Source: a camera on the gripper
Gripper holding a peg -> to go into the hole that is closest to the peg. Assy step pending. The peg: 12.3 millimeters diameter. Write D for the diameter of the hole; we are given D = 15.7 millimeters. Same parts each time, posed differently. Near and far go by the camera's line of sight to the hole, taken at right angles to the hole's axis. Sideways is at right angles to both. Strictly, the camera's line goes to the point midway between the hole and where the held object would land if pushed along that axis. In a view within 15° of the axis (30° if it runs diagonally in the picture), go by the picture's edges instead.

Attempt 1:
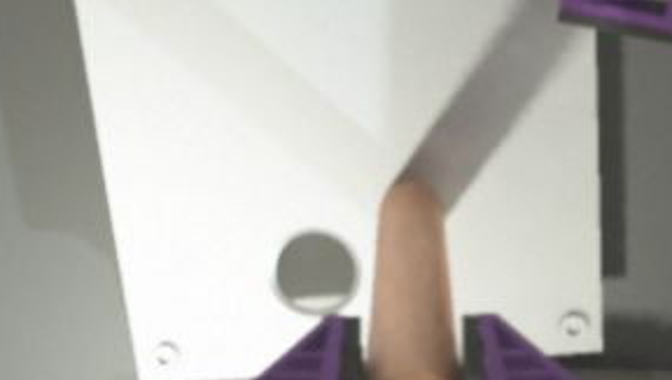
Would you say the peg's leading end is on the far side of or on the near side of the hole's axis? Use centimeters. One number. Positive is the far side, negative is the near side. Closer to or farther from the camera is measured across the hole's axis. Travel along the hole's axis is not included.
-1.42
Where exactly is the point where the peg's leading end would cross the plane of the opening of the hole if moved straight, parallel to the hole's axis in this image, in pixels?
[410, 212]
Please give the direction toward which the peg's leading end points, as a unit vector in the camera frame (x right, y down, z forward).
[0.00, -0.36, 0.93]
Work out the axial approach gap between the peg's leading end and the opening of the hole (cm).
0.02

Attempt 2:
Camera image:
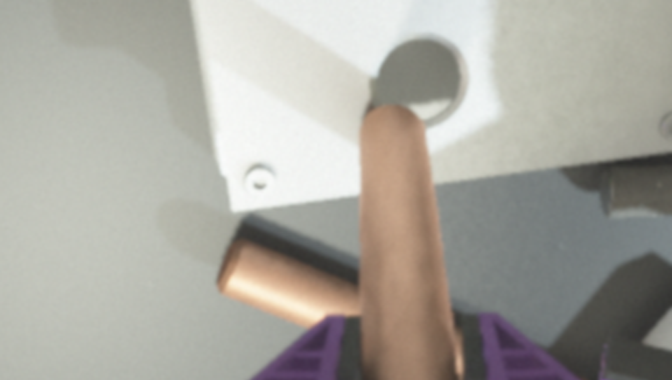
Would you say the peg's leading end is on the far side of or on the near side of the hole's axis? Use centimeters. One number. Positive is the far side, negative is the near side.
+0.55
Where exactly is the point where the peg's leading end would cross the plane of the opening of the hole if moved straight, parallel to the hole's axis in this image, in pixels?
[390, 129]
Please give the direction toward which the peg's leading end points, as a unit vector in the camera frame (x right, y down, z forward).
[-0.04, -0.54, 0.84]
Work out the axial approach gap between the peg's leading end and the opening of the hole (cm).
0.19

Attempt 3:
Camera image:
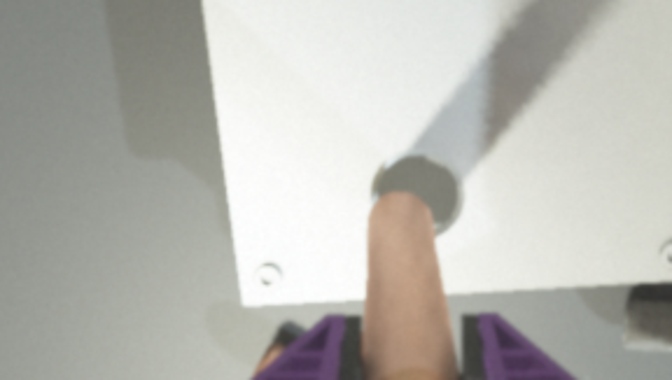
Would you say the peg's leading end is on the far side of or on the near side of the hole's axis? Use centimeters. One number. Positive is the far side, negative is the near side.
+0.36
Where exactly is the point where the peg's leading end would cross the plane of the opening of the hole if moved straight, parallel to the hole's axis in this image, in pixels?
[401, 211]
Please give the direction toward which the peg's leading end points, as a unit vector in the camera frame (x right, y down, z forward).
[-0.03, -0.33, 0.94]
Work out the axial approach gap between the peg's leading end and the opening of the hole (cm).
0.75
